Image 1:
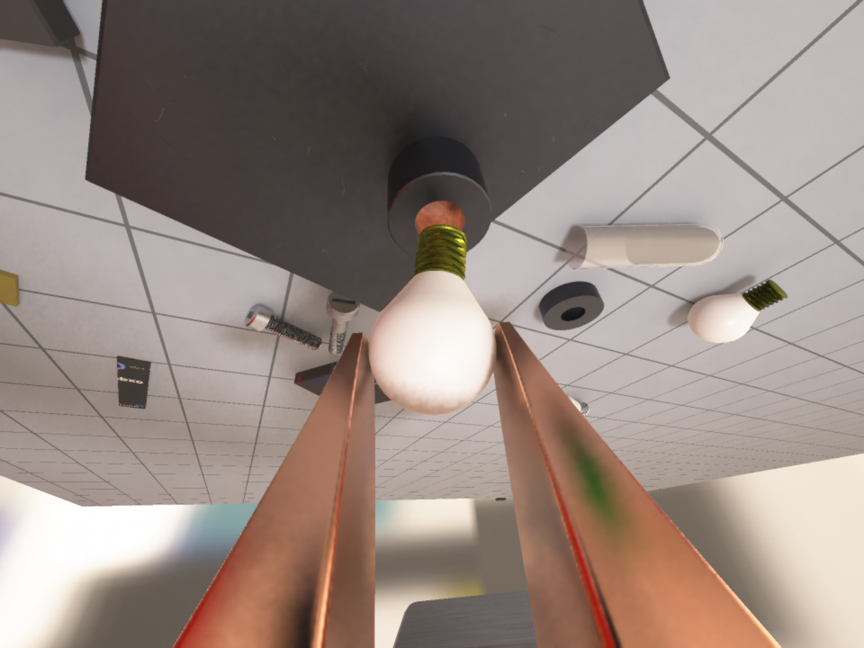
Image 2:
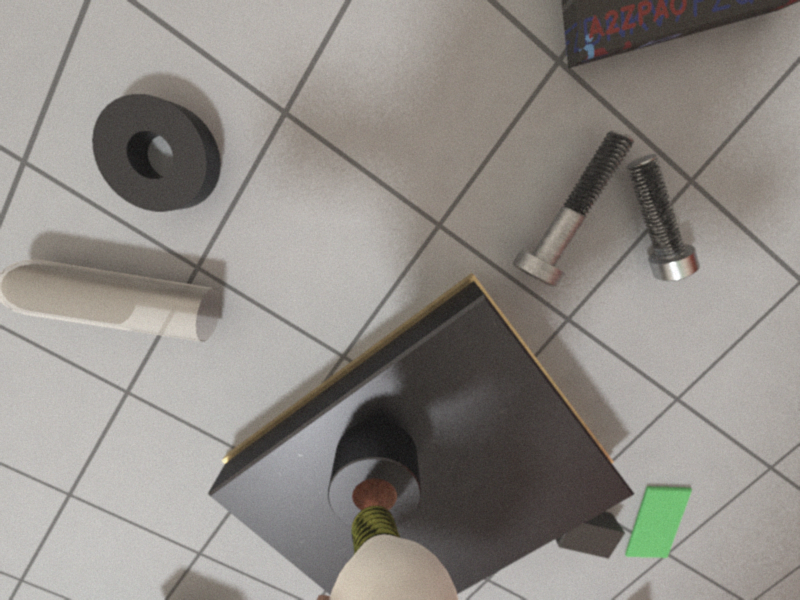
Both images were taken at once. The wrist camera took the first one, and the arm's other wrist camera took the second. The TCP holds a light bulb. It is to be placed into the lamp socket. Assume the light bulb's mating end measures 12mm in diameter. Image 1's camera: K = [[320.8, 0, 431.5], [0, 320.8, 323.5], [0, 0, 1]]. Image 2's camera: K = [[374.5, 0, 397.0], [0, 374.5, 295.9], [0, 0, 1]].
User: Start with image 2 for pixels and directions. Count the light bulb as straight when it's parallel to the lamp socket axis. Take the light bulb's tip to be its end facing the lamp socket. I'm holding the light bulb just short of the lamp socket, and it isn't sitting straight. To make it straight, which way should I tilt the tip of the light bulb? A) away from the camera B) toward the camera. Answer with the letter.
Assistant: B
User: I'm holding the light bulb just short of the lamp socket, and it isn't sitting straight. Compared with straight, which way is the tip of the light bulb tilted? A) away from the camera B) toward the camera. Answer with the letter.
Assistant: A
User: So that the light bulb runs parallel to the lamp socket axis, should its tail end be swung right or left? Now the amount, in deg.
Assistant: 11° left
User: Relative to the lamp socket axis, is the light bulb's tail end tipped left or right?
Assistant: right
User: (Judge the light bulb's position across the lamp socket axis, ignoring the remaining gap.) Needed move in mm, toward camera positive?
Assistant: 2 mm
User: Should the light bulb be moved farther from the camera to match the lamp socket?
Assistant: No
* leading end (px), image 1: (442, 238)
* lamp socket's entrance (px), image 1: (440, 223)
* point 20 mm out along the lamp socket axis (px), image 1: (447, 281)
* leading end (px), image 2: (372, 525)
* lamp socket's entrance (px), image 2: (374, 496)
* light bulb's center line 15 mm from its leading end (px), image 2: (382, 568)
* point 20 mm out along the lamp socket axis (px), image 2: (371, 565)
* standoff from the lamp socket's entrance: 8 mm
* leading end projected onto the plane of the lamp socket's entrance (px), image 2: (374, 501)
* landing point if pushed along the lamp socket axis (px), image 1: (439, 217)
